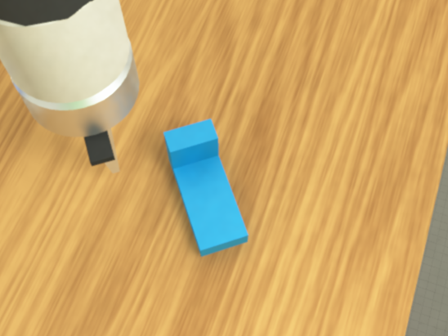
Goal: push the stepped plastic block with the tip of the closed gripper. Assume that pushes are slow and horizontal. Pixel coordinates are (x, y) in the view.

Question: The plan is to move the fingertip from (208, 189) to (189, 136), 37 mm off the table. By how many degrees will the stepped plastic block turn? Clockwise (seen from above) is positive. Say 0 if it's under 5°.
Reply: 0

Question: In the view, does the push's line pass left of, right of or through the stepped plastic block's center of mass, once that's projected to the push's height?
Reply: Through it

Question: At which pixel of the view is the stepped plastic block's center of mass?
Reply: (202, 181)

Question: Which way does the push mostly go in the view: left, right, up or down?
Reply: up
